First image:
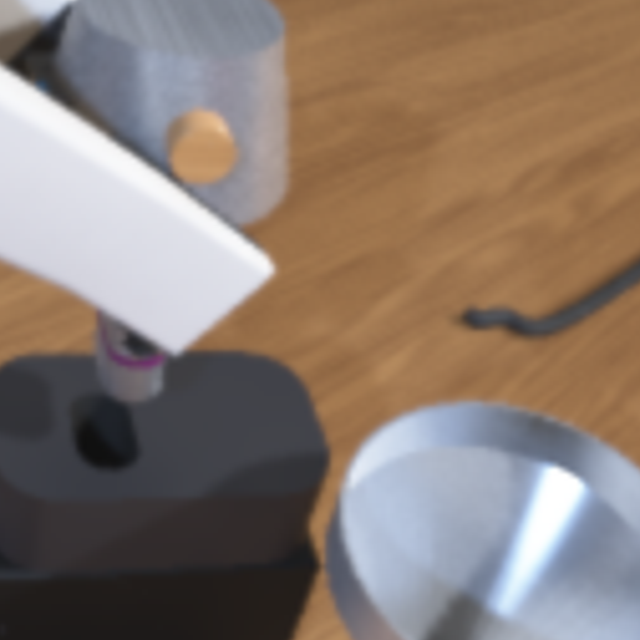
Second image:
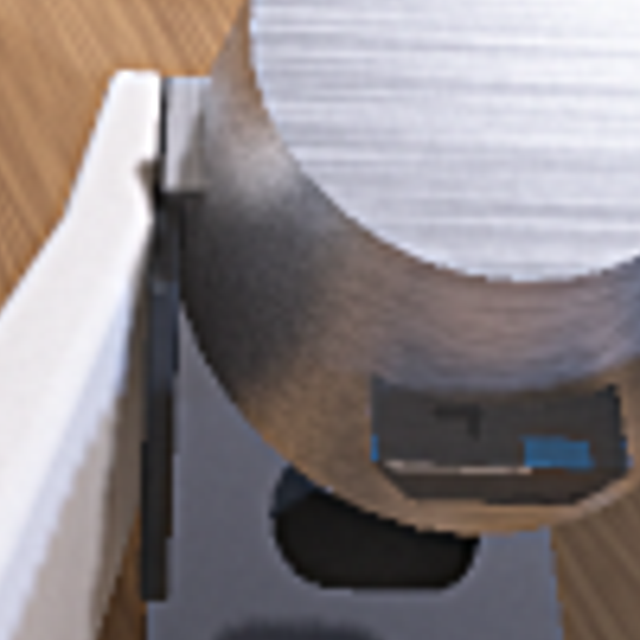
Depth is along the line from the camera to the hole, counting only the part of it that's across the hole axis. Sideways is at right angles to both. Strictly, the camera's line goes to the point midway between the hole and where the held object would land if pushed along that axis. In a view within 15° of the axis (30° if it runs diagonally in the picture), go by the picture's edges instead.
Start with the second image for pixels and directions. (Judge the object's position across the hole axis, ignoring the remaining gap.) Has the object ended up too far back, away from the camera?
Yes
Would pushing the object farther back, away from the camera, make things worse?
Yes
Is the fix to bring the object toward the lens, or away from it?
Toward the lens, 1.9 mm.
